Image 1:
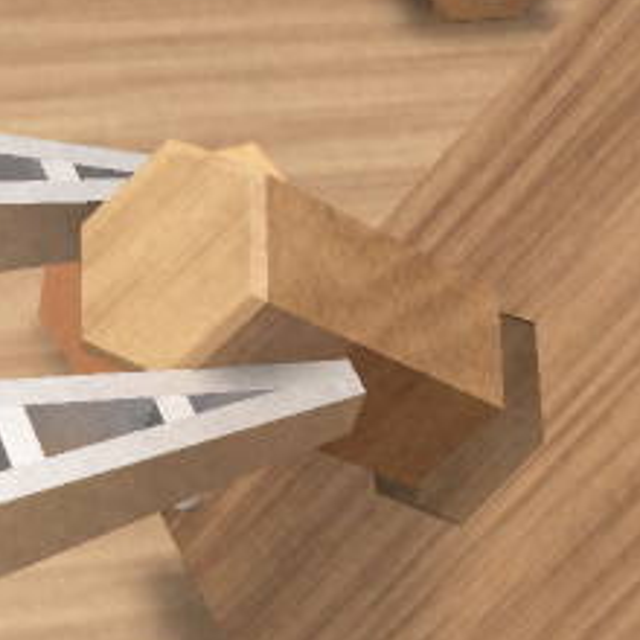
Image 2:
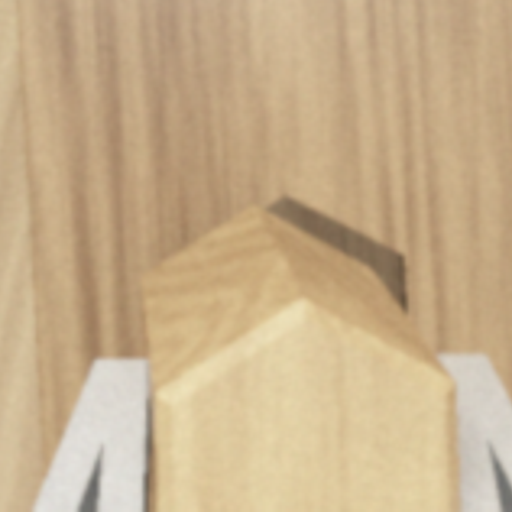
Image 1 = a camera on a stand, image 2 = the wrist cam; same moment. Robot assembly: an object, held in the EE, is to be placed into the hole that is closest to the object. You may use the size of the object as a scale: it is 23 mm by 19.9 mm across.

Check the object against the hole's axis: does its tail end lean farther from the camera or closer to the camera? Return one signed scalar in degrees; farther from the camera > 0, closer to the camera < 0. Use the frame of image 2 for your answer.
-5

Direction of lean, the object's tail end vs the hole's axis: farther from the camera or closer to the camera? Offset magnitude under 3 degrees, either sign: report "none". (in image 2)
Closer

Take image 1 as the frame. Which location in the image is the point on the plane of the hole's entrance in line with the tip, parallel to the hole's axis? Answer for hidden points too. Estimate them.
[441, 382]

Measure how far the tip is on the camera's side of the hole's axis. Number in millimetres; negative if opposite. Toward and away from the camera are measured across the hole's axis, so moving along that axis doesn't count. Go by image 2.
0

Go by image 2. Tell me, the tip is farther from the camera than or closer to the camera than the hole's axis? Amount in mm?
0 mm

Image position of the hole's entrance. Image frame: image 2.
[293, 326]

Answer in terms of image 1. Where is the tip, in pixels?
[415, 372]

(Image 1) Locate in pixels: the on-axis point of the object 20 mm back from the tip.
[293, 317]

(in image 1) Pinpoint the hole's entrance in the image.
[453, 409]

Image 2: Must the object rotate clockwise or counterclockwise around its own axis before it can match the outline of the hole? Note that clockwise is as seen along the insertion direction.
Counterclockwise

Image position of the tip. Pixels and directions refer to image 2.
[257, 338]

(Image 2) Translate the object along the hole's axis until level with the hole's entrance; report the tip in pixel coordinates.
[256, 324]

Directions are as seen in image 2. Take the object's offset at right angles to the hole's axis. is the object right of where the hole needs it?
no

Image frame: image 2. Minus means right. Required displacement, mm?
-3 mm

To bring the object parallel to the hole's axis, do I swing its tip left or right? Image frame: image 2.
Right

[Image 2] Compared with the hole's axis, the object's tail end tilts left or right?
Right

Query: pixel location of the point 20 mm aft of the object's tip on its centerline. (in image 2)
[281, 402]

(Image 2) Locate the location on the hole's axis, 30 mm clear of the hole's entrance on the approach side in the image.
[308, 467]

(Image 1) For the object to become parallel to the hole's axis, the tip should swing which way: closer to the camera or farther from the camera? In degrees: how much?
7 degrees closer

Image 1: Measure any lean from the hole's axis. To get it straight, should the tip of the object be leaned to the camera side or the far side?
Lean it 7° to the camera side.

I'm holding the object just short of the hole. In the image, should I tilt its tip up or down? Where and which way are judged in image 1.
Up

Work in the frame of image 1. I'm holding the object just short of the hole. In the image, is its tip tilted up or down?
Down
